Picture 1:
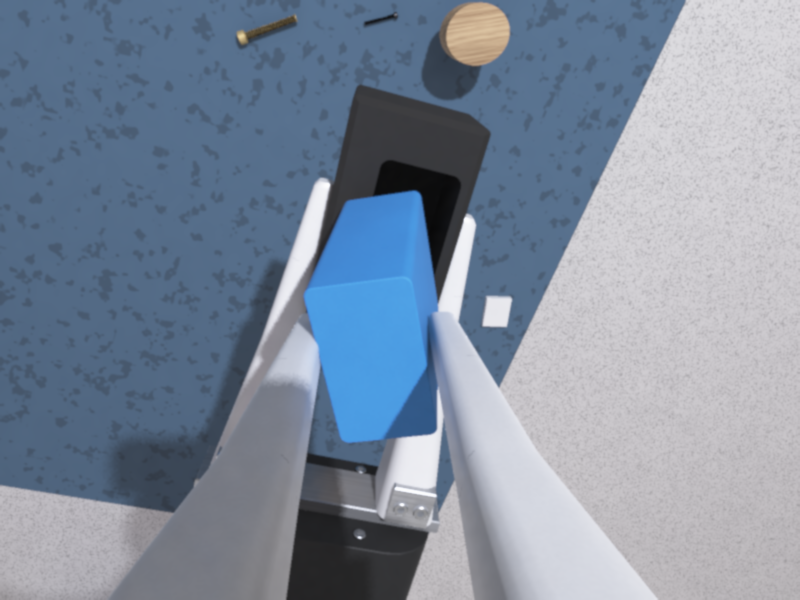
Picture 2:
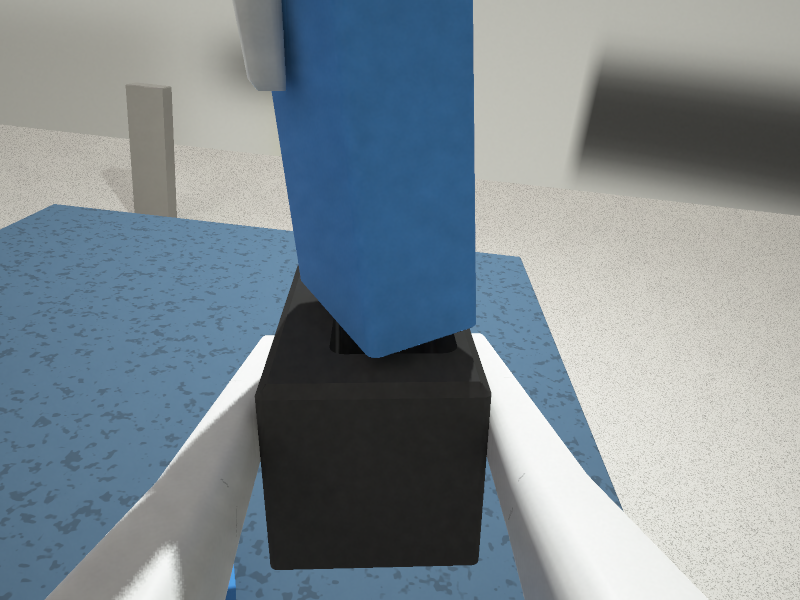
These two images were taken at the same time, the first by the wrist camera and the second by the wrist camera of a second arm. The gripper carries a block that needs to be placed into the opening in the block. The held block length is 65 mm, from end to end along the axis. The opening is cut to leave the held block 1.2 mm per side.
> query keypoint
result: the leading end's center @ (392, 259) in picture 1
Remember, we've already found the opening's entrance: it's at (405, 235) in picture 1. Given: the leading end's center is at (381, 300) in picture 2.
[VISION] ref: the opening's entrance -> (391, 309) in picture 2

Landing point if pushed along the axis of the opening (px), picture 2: (381, 322)
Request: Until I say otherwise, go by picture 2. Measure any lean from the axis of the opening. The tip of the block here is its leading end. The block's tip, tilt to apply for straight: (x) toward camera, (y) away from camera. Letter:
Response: x
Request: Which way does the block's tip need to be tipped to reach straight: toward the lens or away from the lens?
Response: Toward the lens, by 5°.
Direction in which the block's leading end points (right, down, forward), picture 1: [0.06, -0.45, 0.89]
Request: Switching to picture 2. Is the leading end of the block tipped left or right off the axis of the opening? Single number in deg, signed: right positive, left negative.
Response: 4
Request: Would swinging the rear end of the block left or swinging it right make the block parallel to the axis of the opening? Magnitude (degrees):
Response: Right, 4°
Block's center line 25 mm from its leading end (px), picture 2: (371, 193)
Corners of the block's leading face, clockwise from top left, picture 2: (298, 278), (388, 255), (480, 325), (371, 361)
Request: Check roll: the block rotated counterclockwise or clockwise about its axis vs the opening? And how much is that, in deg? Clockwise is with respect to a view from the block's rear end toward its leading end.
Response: Counterclockwise, 24°
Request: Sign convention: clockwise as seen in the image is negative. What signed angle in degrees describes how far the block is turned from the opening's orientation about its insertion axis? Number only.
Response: 24
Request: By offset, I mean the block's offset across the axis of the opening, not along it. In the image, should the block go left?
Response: No
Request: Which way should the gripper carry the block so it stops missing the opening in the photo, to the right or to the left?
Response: It should carry it to the right.
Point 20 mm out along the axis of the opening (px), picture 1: (408, 254)
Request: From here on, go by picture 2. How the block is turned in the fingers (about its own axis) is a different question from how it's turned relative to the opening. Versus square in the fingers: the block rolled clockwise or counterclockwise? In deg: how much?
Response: Counterclockwise, 10°
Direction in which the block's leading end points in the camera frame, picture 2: [0.07, 0.88, 0.46]
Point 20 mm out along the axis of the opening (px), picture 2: (391, 229)
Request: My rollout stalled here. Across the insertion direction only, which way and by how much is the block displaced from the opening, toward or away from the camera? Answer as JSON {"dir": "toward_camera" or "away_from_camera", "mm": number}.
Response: {"dir": "toward_camera", "mm": 7.4}
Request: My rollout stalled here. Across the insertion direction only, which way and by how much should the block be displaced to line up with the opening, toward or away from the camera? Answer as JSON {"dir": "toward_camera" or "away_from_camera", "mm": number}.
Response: {"dir": "away_from_camera", "mm": 7.4}
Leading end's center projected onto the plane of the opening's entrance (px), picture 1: (392, 253)
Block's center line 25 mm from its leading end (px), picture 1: (386, 292)
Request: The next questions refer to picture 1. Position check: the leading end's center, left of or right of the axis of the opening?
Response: Left
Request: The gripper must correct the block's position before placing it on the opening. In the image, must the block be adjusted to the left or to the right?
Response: To the right
